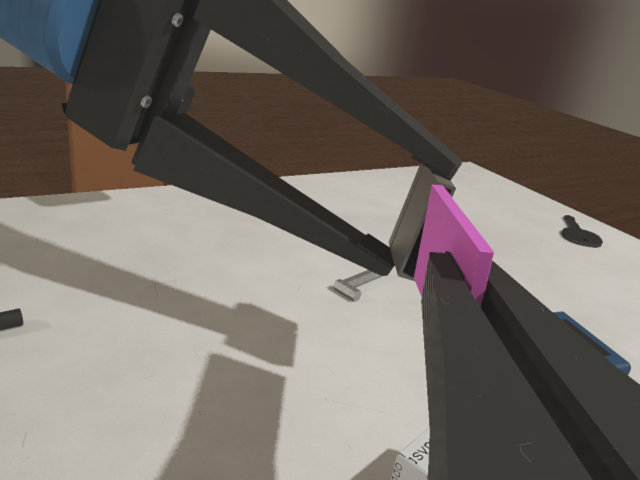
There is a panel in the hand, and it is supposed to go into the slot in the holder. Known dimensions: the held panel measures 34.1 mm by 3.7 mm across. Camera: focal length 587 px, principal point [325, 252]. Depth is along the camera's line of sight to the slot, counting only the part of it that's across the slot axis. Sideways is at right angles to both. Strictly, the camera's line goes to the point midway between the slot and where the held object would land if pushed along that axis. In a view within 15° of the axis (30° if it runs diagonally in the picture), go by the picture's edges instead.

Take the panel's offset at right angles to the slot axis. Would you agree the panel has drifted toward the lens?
Yes
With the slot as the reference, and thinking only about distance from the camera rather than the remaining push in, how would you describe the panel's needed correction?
Further from the camera
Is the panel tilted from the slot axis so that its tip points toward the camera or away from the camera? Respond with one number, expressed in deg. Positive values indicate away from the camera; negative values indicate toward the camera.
1
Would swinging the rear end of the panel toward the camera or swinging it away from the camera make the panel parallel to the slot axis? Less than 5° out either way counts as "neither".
neither
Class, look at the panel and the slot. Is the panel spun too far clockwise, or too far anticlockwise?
anticlockwise
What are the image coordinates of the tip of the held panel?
[427, 233]
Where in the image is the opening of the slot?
[426, 233]
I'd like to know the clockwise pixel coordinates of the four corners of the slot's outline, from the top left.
[439, 185], [452, 189], [413, 277], [401, 274]
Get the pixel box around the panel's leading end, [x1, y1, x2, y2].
[413, 184, 442, 279]
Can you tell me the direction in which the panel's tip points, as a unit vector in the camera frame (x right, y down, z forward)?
[-0.03, -0.39, 0.92]
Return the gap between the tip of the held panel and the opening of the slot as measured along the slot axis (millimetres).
6.9
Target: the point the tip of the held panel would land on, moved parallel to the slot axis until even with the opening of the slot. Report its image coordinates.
[424, 226]
